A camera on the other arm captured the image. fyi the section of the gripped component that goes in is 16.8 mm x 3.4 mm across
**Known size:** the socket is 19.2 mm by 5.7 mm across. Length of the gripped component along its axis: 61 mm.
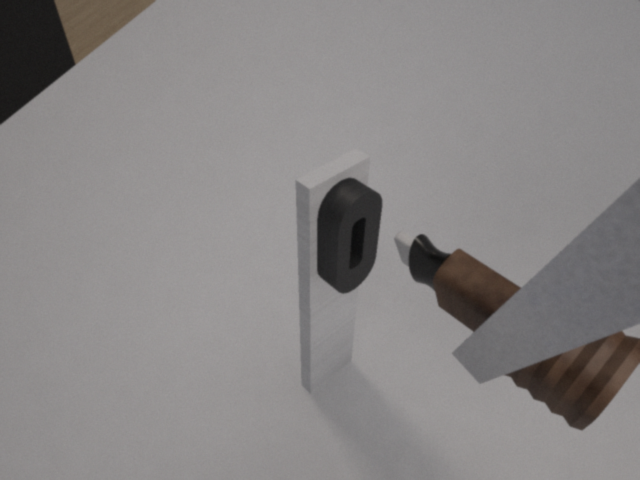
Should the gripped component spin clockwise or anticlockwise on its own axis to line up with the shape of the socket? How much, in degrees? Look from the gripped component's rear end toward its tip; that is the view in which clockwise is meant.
Clockwise, 25°
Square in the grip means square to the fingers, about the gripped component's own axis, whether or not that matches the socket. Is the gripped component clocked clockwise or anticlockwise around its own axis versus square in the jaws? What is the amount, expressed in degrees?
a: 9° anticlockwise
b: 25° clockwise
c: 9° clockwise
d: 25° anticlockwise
d
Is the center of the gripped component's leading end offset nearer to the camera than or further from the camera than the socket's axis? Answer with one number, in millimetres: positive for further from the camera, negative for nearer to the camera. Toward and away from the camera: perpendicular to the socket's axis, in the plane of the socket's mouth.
2.2
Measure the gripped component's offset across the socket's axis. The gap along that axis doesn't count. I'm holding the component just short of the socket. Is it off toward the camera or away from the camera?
It's off away from the camera.
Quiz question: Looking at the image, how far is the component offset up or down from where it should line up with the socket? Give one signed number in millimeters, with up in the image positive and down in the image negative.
+6.7 mm
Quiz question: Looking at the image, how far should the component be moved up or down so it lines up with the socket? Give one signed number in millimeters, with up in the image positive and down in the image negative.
-6.7 mm
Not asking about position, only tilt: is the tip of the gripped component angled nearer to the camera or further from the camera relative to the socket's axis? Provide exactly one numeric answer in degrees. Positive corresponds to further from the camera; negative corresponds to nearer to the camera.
-2
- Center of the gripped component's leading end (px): (401, 246)
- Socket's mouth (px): (357, 244)
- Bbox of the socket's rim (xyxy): [349, 217, 365, 269]
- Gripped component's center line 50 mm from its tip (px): (565, 359)
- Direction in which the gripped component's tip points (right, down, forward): [-0.69, -0.52, 0.51]
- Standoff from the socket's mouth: 11.0 mm
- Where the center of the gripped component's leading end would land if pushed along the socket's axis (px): (373, 227)
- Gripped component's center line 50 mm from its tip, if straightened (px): (566, 357)
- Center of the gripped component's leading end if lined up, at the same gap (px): (385, 264)
